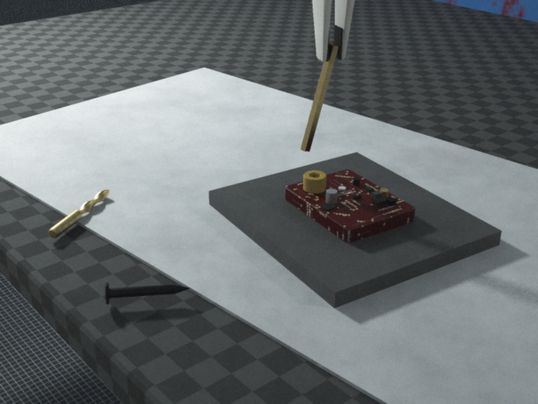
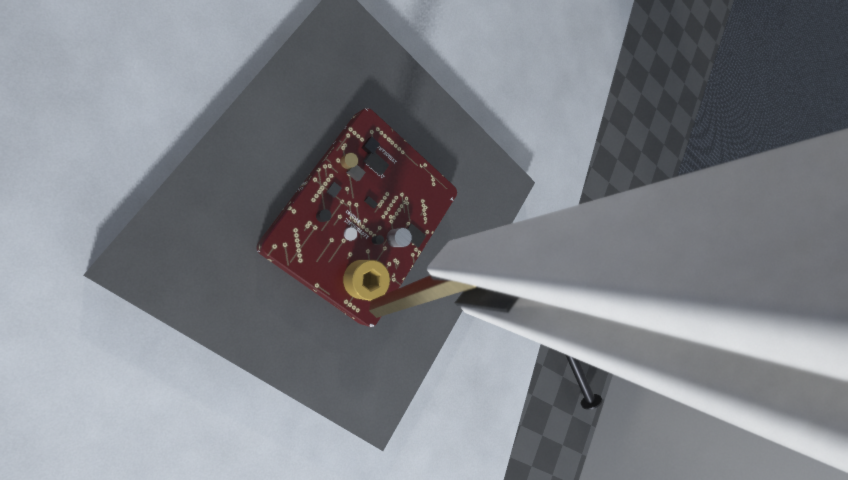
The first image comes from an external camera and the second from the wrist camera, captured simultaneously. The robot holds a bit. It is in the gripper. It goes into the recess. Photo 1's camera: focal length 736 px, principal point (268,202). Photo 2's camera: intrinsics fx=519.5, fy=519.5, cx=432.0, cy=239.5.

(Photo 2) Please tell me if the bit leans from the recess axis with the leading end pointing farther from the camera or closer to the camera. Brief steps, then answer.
Leading end at (378,307)
50 mm back along its center line: (433,287)
If it were straight, that would be at (451,321)
The difference has a component of 20.7 px closer to the camera
At about 3.01 px/mm, that's 20.7 / 3.01 = 6.9 mm
Its rear end leans asin(6.9 / 50) = 8° that way, so its leading end points farther from the camera
Answer: Farther

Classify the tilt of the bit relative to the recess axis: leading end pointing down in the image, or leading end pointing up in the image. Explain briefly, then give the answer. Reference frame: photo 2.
Leading end at (378,307)
50 mm back along its center line: (433,287)
If it were straight, that would be at (451,321)
The difference has a component of 31.5 px up in the image
At about 3.57 px/mm, that's 31.5 / 3.57 = 8.8 mm
Its rear end leans asin(8.8 / 50) = 10° that way, so its leading end points down in the image
Answer: Down

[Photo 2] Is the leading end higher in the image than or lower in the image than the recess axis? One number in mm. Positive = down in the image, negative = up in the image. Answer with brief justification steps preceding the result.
Leading end at (378,307), recess at (371,280)
Gap along the axis ≈ 15.7 mm
Pushed straight in, it lands at (361,304)
Its miss has a component of 25.2 px down in the image
Scale that way ≈ 2.55 px/mm
Offset = 25.2 / 2.55 = 9.9 mm
Answer: 9.9

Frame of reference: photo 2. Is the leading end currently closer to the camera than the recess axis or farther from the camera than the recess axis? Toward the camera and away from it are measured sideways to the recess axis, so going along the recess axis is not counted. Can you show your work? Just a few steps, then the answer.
Photo 2: leading end at (378,307), recess at (371,280)
Photo 1: leading end at (305,149), recess at (314,174)
Let g be the gap along the axis, d the offset away from photo 2's camera, and s the offset downward in photo 2
s ≈ 9.9 mm
In photo 2 it looks 3.2 mm out along the axis: 0.41 g + 0.91 d - 0.05 s = 3.2
In photo 1 it looks 17.3 mm out along the axis: 0.91 g - 0.37 d + 0.2 s = 17.3
Solving: g = 15.6 mm, d = -3.0 mm
Answer: Closer

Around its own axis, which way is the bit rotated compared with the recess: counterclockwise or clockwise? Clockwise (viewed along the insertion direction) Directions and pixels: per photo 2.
Clockwise

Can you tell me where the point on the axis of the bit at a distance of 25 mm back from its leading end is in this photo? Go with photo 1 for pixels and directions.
(314,116)

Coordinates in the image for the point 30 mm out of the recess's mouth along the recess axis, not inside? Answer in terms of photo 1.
(316,134)

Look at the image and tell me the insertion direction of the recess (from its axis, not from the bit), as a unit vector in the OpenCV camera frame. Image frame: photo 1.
[0.00, 0.89, 0.46]

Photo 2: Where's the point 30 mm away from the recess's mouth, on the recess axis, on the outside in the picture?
(407,283)

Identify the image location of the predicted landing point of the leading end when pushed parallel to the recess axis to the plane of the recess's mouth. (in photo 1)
(304,170)

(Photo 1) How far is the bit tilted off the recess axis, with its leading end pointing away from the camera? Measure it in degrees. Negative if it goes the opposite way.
-2
